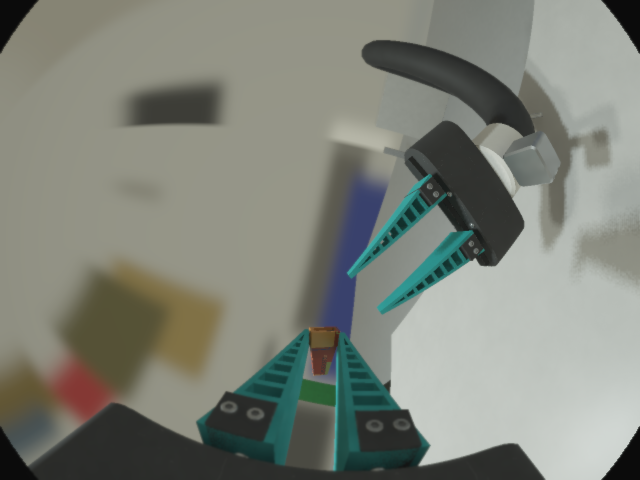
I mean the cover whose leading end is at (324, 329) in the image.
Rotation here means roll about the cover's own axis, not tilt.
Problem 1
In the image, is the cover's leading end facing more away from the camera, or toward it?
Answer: toward

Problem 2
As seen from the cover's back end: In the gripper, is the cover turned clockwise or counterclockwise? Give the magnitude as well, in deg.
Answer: clockwise, 18°

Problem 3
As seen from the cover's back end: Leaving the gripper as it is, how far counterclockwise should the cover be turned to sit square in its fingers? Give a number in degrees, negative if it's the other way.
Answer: 18

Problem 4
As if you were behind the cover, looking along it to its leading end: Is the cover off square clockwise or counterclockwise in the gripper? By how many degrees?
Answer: clockwise, 18°
